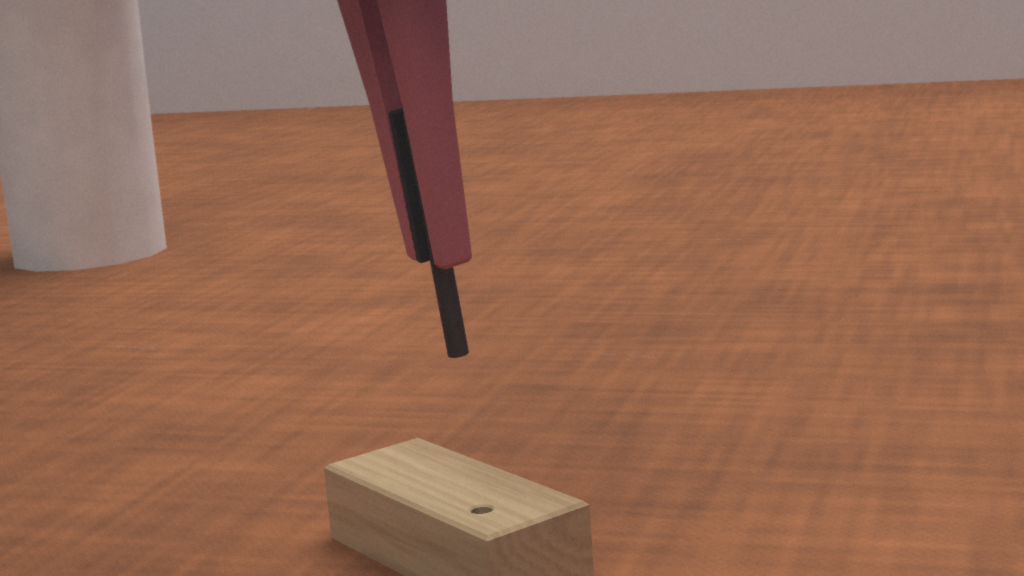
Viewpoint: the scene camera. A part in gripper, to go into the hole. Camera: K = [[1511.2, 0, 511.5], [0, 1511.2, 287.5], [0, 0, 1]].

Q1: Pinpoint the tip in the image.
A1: [458, 354]

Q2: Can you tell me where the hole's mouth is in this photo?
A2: [481, 509]

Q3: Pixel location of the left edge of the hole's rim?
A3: [470, 510]

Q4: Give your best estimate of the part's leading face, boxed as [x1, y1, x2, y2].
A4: [447, 350, 469, 357]

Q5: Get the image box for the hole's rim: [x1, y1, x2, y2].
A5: [470, 505, 492, 513]

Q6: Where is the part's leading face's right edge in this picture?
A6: [469, 352]

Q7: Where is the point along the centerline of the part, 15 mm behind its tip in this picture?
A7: [444, 281]

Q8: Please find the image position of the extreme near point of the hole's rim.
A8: [481, 513]

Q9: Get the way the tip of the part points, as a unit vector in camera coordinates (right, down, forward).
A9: [0.16, 0.94, 0.29]

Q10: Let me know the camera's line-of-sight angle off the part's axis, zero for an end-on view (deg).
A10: 71°

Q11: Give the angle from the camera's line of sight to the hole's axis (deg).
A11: 69°

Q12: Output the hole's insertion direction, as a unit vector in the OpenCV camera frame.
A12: [0.07, 0.97, 0.22]

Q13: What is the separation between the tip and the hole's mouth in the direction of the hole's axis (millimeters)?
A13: 33.5 mm

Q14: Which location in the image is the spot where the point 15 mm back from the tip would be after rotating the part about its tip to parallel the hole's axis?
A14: [452, 279]

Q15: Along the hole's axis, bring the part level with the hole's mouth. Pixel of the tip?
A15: [471, 514]

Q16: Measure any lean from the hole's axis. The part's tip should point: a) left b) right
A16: a

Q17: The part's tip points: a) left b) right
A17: b

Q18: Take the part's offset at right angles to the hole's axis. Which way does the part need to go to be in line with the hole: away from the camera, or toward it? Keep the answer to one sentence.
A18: It needs to go away from the camera.

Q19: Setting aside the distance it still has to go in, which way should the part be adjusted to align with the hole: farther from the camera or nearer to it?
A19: Farther

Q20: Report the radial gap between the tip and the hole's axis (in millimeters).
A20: 3.1 mm
